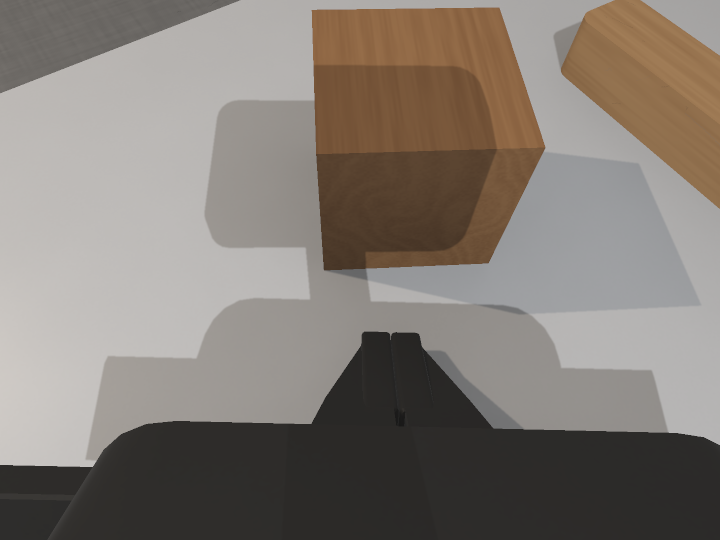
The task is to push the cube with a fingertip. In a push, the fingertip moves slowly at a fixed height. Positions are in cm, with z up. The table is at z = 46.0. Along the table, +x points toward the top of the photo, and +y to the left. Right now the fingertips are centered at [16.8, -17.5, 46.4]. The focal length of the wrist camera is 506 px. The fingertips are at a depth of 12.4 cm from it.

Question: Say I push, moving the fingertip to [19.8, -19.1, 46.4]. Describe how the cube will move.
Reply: It slides, and turns counterclockwise by about 10° (seen from above).

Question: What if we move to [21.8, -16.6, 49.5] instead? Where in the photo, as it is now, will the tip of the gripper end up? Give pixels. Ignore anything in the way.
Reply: [357, 99]

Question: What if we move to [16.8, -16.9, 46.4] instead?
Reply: [367, 343]
